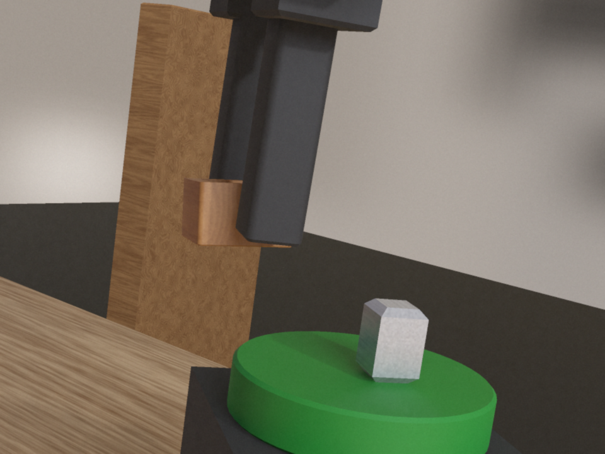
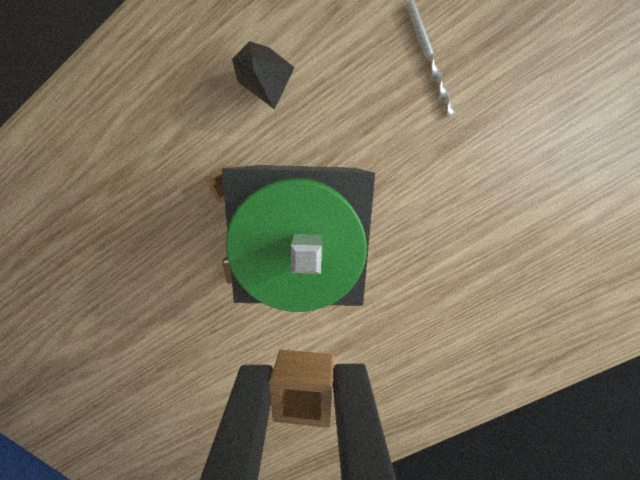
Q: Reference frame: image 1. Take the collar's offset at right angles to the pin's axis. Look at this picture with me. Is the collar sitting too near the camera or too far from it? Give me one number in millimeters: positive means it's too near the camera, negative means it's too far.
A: +15.3 mm
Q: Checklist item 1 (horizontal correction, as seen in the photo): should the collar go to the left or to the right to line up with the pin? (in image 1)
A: Right
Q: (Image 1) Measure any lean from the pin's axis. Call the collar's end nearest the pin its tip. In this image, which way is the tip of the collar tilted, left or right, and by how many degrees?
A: Right, 5 degrees
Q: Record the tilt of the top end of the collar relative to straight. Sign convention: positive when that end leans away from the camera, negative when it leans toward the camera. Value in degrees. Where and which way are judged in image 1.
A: 4°
